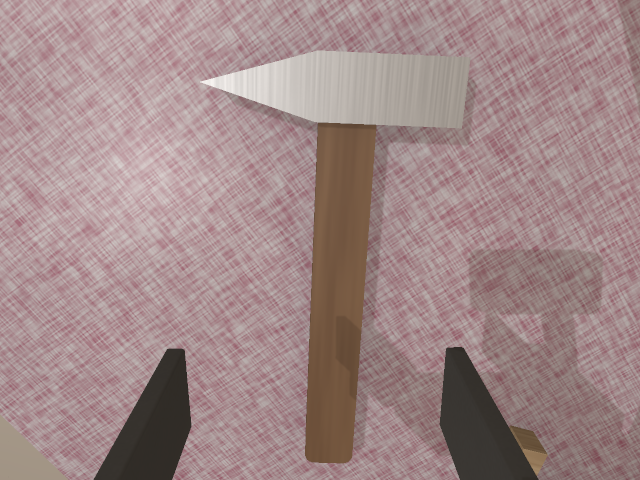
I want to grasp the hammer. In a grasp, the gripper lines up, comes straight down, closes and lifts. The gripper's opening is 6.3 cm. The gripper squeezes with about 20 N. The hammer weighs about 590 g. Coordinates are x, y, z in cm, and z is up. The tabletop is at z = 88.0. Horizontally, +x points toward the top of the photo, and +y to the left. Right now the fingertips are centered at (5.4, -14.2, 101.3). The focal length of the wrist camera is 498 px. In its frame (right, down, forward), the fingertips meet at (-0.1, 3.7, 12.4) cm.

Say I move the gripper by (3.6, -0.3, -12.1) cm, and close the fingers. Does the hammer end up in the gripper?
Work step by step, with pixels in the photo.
Open fingertips: (252, 167) and (389, 166)
Their height above the table: 1.3 cm
Way in: clear.
The fingers overlap it by 0.8 cm from their tips.
Width at the pads: 2.8 cm
Once gripped, the pads press on it head-on.
Weight: about 590 g
Center of mass: (354, 112), 2.5 cm horizontally from the middle of where it's gripped
The pads can hold that.
Answer: Yes.
